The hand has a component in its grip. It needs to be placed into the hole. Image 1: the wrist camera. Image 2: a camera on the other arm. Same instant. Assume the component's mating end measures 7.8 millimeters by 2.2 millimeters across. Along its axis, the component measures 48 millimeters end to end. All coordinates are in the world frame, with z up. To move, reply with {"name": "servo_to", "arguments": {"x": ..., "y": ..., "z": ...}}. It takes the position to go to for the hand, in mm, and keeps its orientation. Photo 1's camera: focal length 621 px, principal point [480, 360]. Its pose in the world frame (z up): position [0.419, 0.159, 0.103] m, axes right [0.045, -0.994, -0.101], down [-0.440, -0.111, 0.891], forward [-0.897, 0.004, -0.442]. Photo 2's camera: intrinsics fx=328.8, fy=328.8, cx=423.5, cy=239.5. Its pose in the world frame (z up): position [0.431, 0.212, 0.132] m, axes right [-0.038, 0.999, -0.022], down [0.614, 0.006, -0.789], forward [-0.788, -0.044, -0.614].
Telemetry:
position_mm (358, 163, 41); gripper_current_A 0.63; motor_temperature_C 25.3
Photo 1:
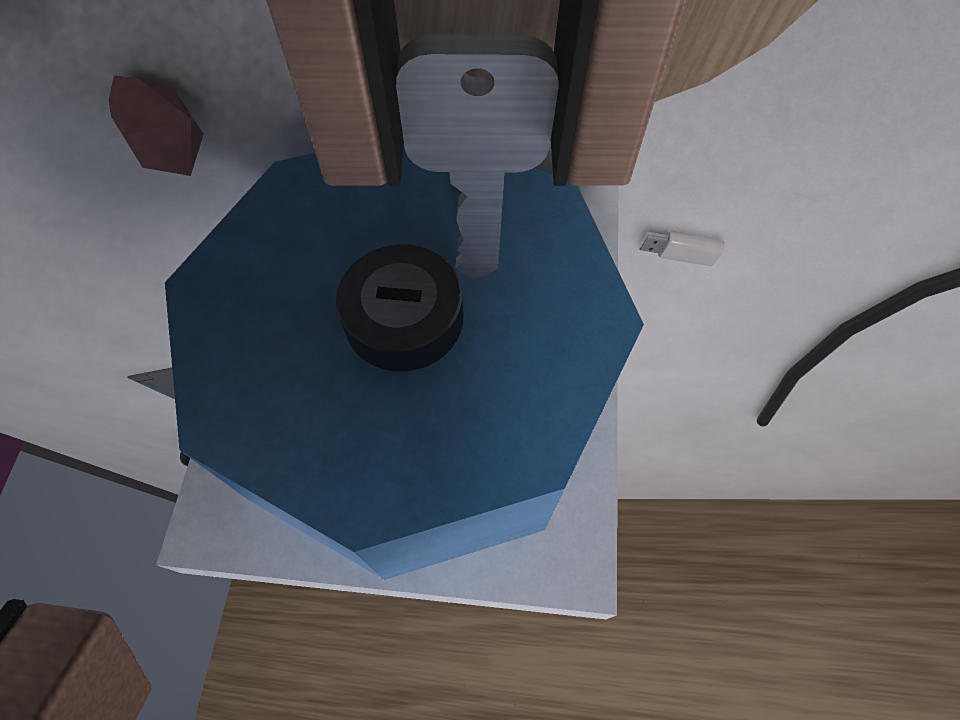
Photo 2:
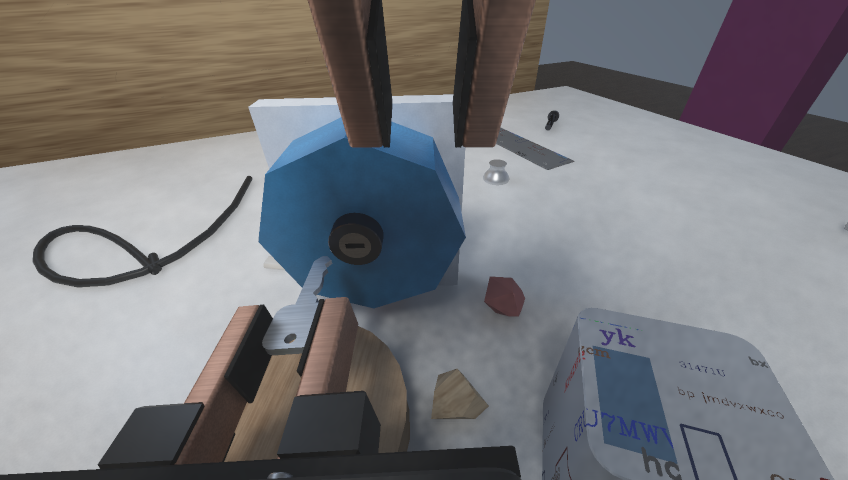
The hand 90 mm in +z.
{"name": "servo_to", "arguments": {"x": 358, "y": 163, "z": 131}}
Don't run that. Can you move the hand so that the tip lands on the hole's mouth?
{"name": "servo_to", "arguments": {"x": 356, "y": 176, "z": 46}}
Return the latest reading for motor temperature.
25.3 C
